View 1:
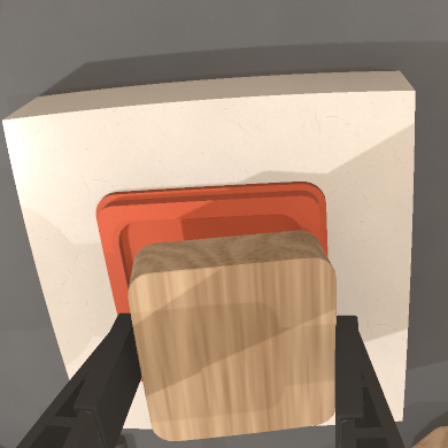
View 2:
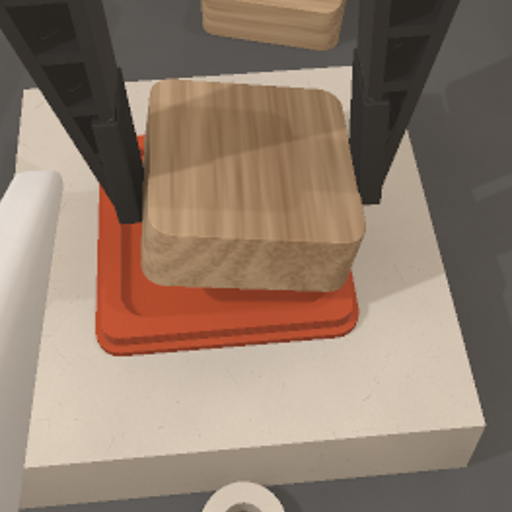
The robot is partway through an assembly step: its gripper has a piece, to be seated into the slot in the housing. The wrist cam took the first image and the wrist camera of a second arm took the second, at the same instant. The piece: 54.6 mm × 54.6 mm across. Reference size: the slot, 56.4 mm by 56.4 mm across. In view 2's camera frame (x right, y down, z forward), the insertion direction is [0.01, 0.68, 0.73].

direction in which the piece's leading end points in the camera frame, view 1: [-0.19, -0.38, 0.91]
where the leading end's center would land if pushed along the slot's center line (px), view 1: (235, 303)

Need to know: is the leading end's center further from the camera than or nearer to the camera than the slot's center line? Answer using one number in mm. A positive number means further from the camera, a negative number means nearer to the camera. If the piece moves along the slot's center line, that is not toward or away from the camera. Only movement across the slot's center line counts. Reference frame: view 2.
-1.7

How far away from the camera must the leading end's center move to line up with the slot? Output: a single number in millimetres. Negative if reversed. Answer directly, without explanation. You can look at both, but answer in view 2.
1.7
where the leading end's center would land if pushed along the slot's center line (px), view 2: (241, 224)
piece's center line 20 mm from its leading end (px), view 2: (252, 157)

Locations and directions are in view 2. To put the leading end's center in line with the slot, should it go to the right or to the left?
left
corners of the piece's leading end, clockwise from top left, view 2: (144, 128), (323, 139), (350, 293), (140, 285)
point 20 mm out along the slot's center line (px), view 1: (208, 335)
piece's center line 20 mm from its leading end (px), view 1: (238, 355)
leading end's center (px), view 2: (240, 205)
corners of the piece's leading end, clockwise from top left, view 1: (130, 245), (320, 228), (322, 384), (156, 402)
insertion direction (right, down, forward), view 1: [-0.02, -0.47, 0.88]

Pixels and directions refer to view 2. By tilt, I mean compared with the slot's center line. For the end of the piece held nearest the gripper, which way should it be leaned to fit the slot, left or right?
left

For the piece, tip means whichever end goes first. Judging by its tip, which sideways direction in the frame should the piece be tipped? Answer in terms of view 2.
Right
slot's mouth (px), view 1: (216, 299)

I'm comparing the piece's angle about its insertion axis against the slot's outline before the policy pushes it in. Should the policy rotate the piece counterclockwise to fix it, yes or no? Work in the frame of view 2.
Yes.

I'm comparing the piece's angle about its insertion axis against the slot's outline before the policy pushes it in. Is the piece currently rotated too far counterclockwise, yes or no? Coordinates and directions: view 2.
No.
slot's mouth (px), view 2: (220, 220)
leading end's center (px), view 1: (233, 320)
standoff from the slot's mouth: 9.6 mm
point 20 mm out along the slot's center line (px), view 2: (217, 179)

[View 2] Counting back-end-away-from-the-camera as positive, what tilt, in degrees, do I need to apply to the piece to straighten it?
-5 degrees

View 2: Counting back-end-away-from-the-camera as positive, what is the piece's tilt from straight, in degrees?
5 degrees

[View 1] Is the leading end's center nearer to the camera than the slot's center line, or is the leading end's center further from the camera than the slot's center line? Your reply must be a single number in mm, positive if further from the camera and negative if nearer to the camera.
0.3

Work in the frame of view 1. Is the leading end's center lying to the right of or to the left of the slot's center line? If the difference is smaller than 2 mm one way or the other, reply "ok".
right
